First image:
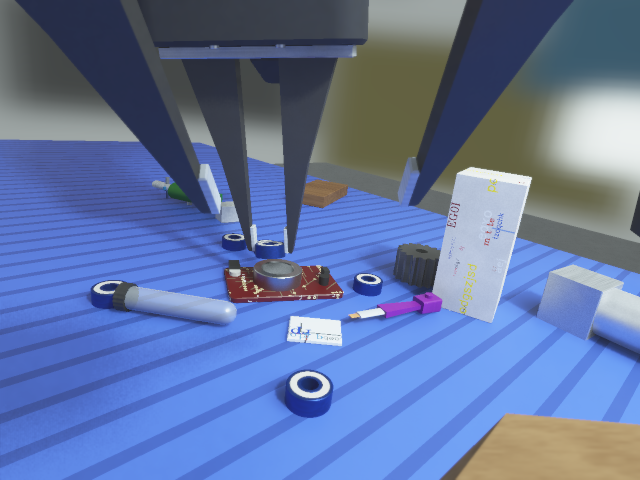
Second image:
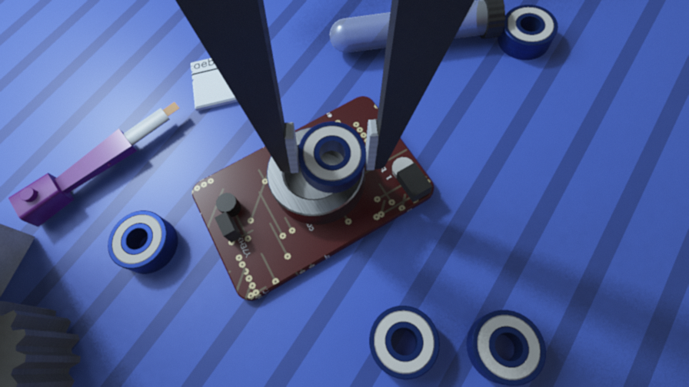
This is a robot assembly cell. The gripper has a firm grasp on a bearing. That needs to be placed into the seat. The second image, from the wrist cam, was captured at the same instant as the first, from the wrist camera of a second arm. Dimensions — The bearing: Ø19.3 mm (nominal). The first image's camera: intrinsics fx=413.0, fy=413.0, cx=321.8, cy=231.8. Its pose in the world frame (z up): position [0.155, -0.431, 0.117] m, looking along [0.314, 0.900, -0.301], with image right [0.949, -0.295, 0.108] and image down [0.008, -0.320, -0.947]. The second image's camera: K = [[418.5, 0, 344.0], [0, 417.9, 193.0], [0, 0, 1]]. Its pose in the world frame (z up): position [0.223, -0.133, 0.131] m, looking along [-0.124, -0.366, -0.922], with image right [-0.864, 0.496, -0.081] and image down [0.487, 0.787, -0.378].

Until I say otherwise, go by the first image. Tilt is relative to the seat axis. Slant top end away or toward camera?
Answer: toward
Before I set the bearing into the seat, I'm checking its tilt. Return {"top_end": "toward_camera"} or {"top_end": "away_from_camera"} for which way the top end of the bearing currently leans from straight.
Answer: {"top_end": "away_from_camera"}
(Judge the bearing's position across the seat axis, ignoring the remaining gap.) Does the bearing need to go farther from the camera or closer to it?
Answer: Closer to the camera, by 2.8 mm.
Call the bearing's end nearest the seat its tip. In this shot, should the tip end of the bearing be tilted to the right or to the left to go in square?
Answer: It should be tilted to the left.
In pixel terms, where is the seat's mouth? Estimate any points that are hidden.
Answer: [278, 267]
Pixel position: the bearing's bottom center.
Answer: [270, 256]
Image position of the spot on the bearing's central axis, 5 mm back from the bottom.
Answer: [270, 248]
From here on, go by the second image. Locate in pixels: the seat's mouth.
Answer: [314, 168]
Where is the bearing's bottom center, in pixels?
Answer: [331, 162]
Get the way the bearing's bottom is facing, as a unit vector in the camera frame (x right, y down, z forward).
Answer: [-0.05, 0.25, 0.97]
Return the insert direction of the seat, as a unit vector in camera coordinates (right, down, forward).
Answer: [0.08, 0.38, 0.92]
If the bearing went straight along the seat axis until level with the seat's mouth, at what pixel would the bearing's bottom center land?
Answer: [334, 171]
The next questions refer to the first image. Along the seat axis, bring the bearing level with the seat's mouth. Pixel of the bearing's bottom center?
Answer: [269, 265]
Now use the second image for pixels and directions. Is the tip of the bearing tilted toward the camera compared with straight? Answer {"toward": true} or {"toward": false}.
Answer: {"toward": false}
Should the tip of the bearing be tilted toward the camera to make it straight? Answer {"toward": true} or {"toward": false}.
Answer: {"toward": true}
